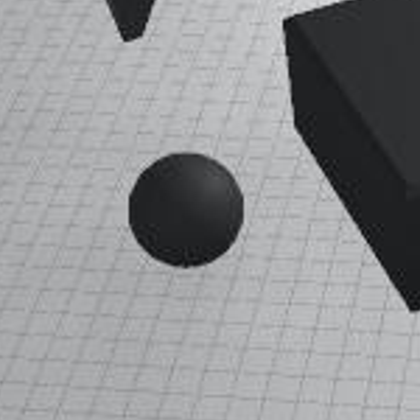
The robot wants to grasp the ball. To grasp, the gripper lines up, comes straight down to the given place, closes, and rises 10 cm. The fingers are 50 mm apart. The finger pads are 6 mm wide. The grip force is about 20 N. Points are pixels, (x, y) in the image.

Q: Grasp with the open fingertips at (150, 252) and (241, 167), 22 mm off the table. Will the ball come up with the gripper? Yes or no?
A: Yes
